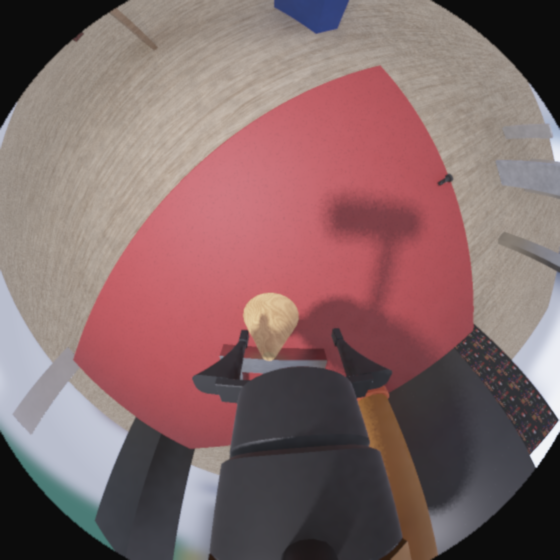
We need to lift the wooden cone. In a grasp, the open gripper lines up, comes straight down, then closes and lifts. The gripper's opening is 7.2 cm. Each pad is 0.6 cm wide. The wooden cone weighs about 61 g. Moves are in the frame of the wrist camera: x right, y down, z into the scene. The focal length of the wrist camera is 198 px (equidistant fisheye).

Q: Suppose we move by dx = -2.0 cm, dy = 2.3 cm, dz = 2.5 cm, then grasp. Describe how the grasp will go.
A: It's held firmly, and lifts cleanly.
